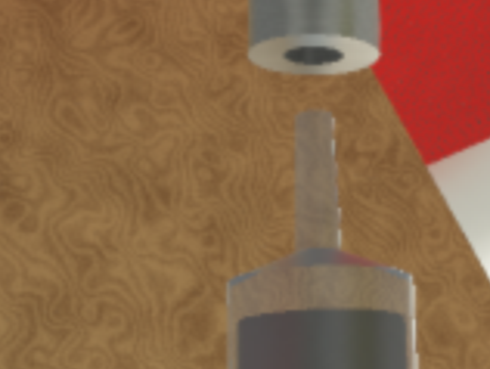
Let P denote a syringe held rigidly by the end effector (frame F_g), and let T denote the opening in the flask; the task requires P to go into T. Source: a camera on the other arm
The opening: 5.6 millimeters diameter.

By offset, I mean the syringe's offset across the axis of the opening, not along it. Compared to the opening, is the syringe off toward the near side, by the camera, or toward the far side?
Toward the far side, 11.1 mm.
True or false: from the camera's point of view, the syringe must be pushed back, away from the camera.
False
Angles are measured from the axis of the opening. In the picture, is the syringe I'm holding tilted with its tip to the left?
Yes
